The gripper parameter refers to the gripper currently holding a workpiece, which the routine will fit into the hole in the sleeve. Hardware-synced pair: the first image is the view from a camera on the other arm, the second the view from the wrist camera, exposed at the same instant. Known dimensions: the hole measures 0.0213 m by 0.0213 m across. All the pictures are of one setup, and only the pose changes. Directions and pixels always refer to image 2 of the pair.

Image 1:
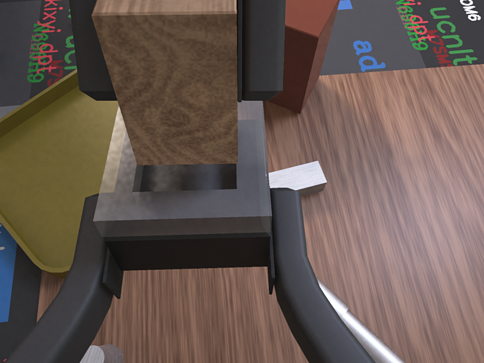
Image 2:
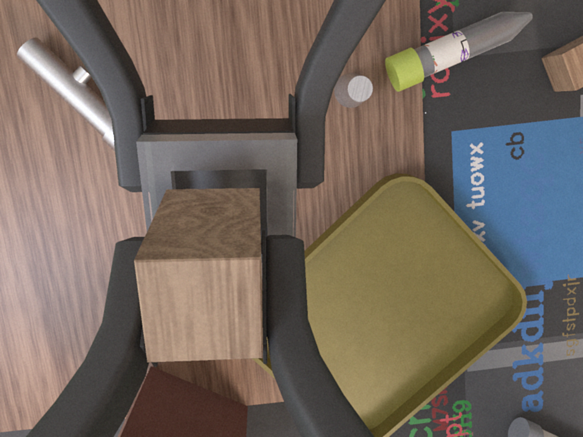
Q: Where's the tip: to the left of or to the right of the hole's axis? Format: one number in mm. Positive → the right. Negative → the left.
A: -0.9

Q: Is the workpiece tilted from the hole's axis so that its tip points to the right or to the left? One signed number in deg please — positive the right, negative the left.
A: 1

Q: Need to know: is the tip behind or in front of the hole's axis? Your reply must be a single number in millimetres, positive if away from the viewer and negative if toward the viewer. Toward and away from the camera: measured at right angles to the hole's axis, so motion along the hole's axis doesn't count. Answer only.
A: 1.9
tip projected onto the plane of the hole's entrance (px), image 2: (216, 221)
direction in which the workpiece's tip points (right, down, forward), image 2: [-0.07, -0.40, 0.91]
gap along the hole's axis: 5.0 mm

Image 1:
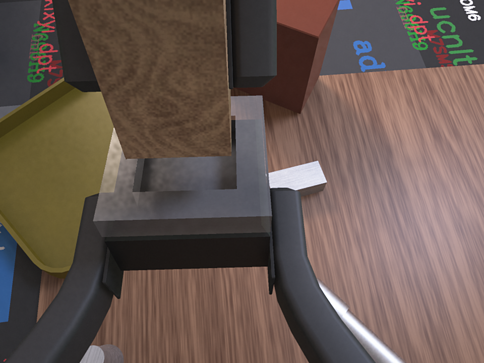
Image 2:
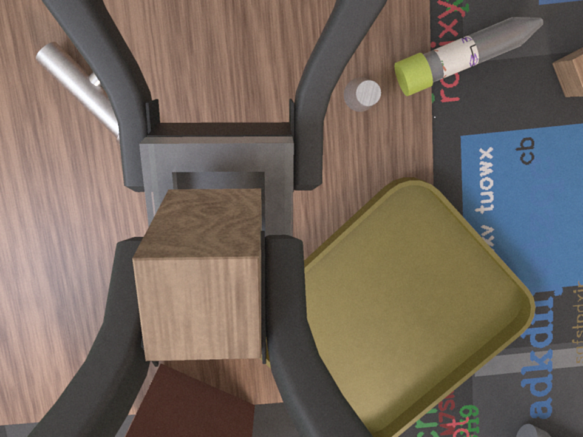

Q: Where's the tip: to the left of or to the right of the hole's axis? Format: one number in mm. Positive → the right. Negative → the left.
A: 0.1

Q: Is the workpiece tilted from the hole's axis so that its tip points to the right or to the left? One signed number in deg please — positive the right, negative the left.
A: 0

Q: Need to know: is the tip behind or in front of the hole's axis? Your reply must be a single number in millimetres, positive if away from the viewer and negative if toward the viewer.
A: 0.1
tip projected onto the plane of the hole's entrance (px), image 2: (220, 214)
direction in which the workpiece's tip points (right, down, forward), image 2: [-0.04, -0.39, 0.92]
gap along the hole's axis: 9.0 mm

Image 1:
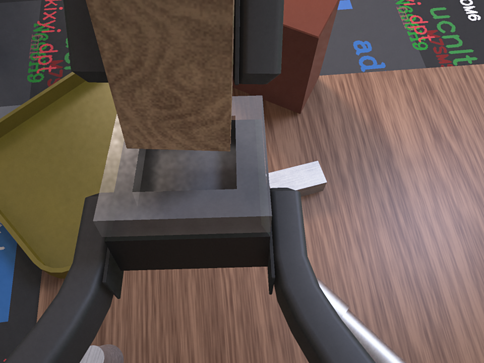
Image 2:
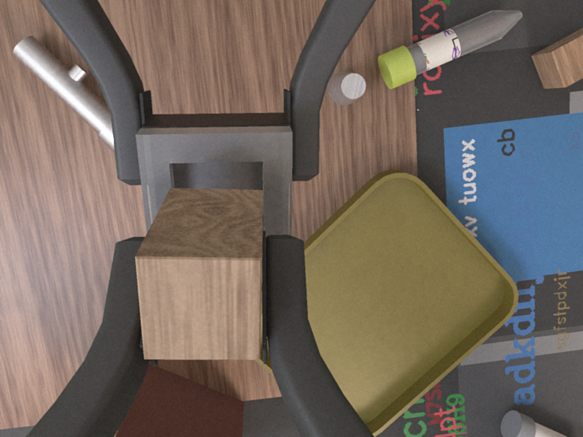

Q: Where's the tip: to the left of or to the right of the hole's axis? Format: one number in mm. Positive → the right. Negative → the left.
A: 0.3

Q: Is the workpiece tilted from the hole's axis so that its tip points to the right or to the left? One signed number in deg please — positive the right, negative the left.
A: 3

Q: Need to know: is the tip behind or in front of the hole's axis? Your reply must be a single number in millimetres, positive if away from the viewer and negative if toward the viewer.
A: 2.5
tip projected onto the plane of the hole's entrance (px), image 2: (219, 215)
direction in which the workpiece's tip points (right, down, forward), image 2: [-0.04, -0.39, 0.92]
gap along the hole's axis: 8.5 mm

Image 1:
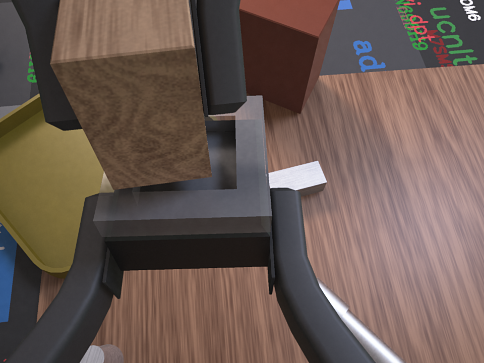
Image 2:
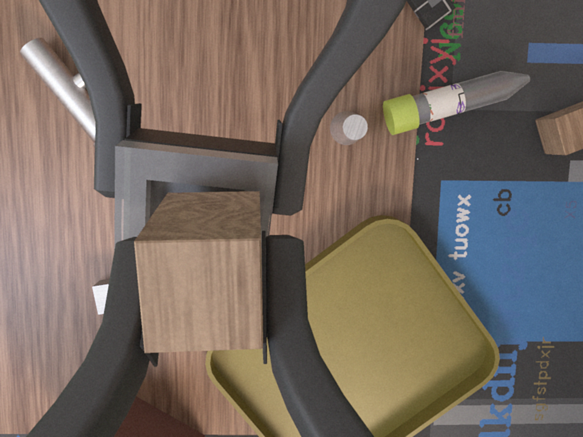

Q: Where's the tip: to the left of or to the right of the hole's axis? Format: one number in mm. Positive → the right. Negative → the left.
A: 5.2
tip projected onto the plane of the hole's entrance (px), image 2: (216, 231)
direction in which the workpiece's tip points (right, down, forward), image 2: [-0.07, -0.29, 0.96]
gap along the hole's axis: 2.0 mm

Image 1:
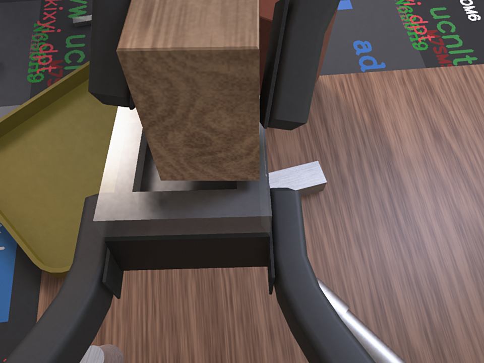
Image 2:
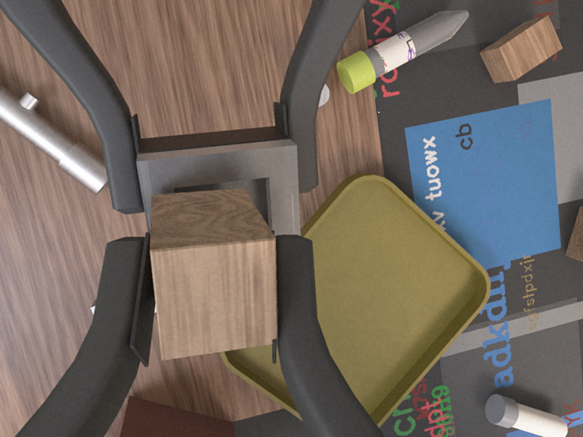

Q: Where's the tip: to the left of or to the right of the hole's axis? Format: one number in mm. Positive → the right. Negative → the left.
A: -5.8

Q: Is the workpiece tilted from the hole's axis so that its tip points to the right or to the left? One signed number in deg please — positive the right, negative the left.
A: -2
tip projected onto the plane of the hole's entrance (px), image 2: (200, 229)
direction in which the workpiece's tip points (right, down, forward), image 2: [-0.24, -0.31, 0.92]
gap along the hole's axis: 2.3 mm
